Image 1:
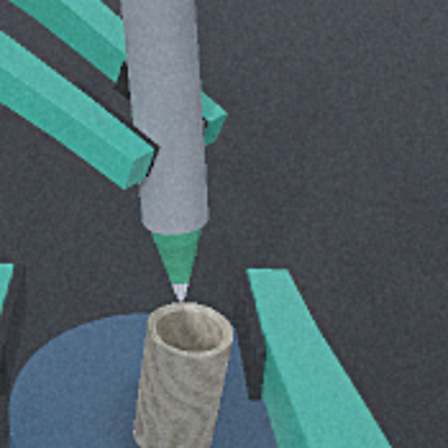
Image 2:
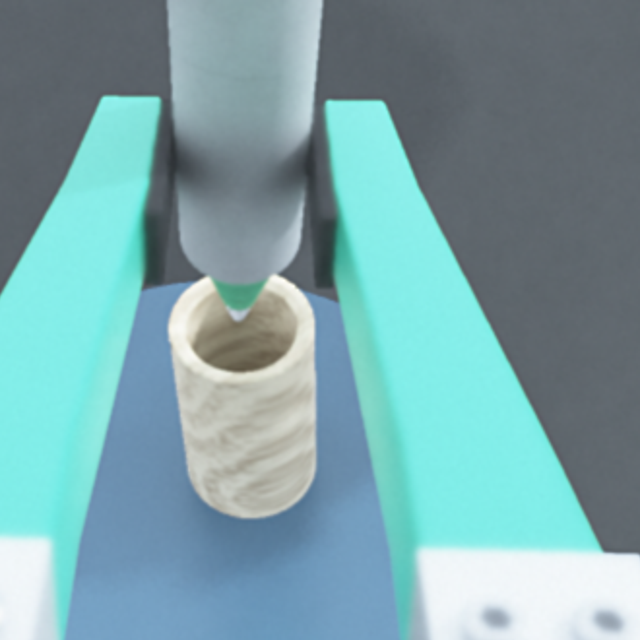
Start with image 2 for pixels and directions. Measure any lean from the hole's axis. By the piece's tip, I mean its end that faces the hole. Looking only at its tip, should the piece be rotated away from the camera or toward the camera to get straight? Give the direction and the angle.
Toward the camera, 10.6°

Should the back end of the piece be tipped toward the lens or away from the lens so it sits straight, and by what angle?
Away from the lens, 10.6°

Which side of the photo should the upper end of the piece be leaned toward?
The left.

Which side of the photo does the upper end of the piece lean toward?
The right.

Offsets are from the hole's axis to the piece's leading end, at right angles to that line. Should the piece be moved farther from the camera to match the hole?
Yes

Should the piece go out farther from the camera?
Yes
